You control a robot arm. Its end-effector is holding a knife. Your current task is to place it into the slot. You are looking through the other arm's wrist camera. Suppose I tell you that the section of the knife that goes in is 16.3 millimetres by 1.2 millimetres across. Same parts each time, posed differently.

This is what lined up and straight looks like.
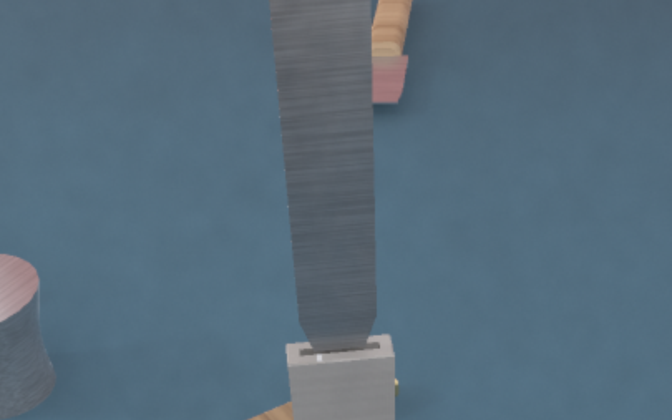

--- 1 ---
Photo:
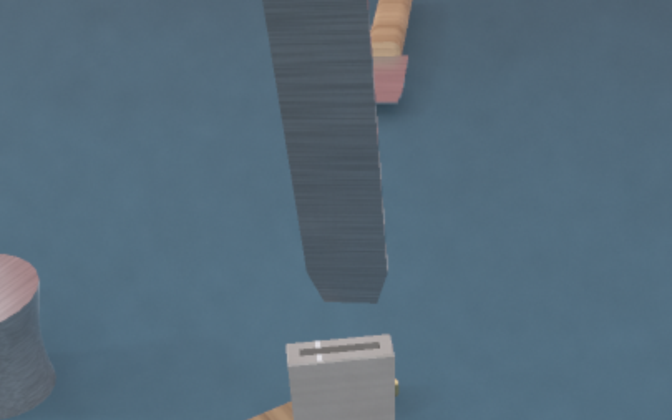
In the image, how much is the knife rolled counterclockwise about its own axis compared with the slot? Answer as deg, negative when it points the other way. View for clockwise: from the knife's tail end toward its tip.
-15

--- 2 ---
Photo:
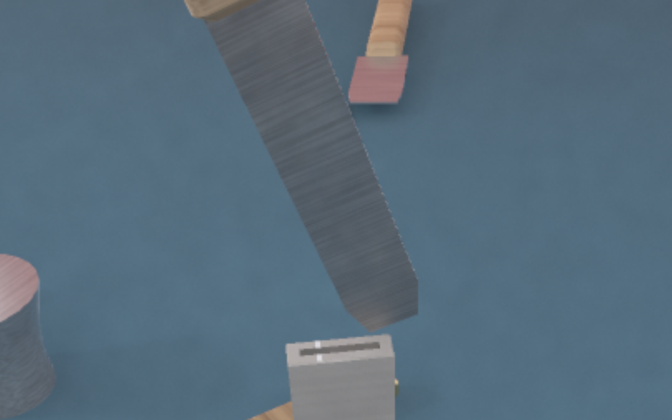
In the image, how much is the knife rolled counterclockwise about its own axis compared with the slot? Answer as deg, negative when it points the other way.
0

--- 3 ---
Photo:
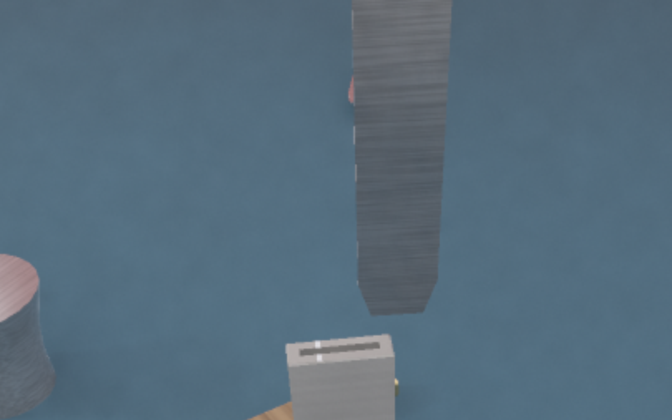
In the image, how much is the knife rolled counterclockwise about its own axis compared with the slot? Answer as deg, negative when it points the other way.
-2

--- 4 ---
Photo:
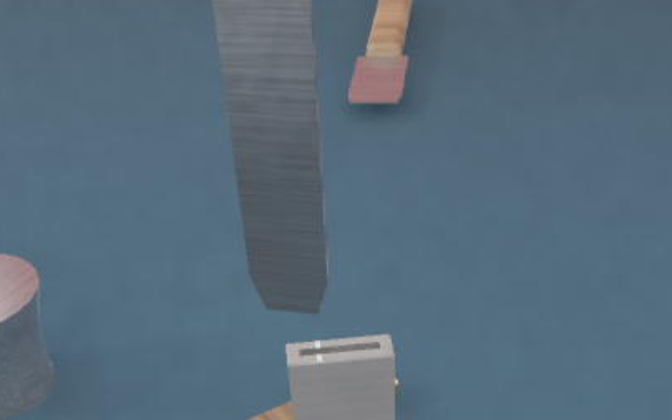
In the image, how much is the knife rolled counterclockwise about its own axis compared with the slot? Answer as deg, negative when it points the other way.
-19

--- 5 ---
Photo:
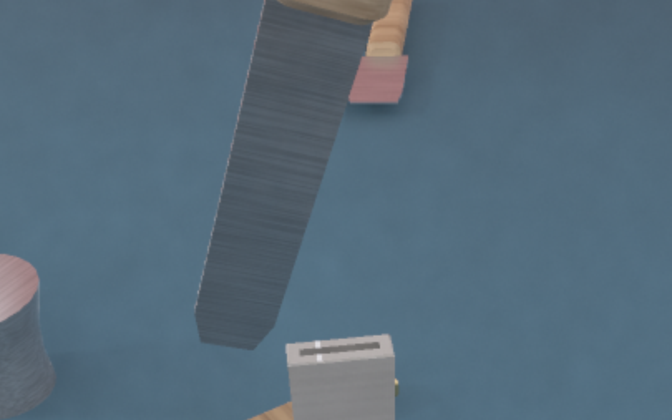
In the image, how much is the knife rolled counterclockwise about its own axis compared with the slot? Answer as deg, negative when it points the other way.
0

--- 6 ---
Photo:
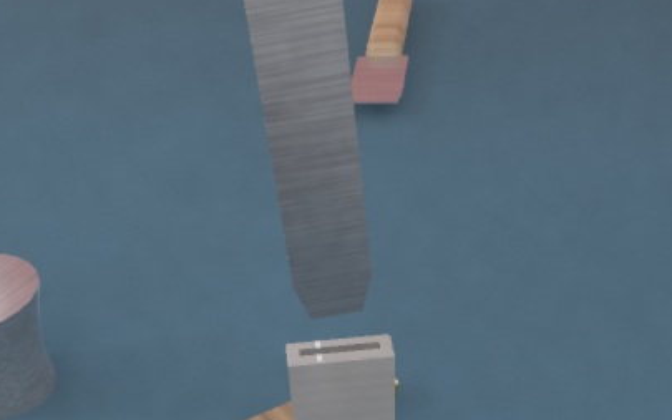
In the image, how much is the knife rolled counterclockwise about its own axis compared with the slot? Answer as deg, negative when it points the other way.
2

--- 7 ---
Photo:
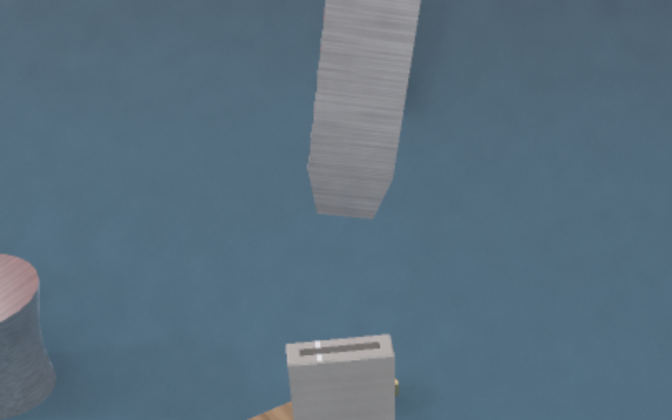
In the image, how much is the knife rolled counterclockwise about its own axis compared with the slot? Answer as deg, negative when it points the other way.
-1
